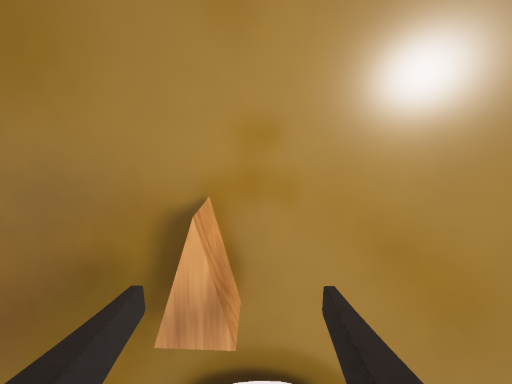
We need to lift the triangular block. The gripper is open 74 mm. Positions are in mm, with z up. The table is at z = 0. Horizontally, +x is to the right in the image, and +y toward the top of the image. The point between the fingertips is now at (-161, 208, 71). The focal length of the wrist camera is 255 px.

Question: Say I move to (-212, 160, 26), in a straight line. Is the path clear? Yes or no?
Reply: No

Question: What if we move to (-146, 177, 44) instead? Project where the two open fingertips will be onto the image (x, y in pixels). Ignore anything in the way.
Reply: (199, 317) and (335, 317)

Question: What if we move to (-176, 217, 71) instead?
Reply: (106, 278) and (288, 279)

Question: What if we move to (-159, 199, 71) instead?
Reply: (150, 316) and (326, 317)

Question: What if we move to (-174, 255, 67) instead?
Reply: (103, 183) and (293, 183)

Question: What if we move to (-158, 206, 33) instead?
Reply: (179, 258) and (311, 259)

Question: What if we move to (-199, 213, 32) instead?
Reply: (106, 246) and (238, 246)
